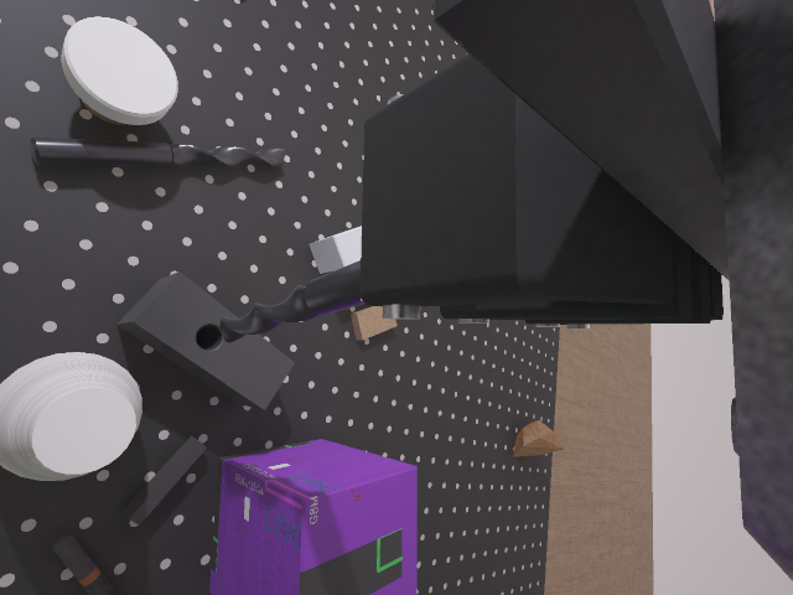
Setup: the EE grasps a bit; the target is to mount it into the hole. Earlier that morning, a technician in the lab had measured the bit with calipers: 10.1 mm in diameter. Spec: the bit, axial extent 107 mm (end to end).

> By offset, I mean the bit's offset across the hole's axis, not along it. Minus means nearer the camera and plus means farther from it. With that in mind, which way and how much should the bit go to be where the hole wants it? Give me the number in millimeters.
+3.3 mm

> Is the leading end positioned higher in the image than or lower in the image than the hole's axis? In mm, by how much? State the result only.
2.9 mm higher

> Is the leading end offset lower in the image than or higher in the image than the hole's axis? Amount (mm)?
2.9 mm higher

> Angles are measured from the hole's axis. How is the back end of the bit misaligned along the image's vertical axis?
Tilted up

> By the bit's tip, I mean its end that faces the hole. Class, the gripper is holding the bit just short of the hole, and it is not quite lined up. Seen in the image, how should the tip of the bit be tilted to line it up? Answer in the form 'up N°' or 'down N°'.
up 6.8°

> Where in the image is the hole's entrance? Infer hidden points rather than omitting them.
(210, 337)

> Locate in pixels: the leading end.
(226, 329)

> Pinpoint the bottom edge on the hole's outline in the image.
(210, 350)

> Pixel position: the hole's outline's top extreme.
(209, 325)

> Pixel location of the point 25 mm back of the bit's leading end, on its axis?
(258, 318)

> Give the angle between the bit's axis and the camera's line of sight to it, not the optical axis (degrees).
24.2

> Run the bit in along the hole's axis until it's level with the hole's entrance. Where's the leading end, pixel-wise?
(201, 331)

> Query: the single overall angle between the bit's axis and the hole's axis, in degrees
6.9
